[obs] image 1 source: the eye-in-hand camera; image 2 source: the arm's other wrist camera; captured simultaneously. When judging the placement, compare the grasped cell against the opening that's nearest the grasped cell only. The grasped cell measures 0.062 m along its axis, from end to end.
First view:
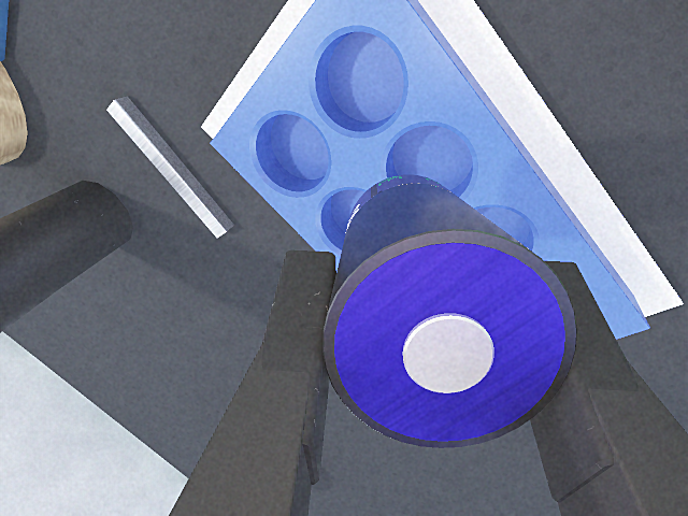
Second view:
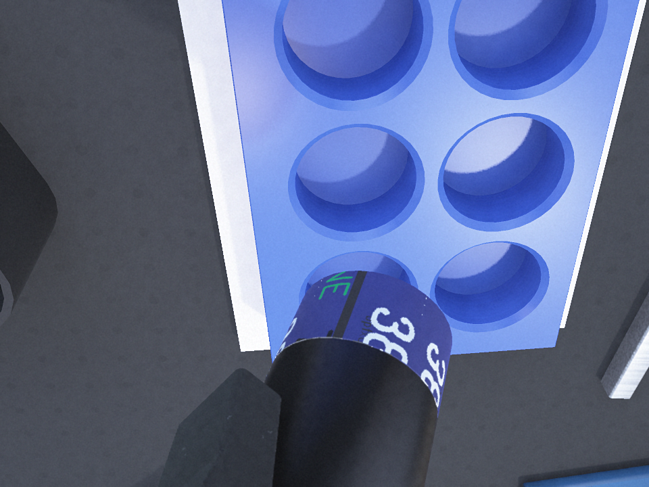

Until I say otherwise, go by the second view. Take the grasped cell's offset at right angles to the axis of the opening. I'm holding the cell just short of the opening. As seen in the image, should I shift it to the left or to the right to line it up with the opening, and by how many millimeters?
To the right, 1.7 mm

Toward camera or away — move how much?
1.2 mm toward the camera.

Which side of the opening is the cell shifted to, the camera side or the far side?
The far side, 1.2 mm.

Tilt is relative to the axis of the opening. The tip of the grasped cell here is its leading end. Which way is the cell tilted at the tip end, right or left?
Right
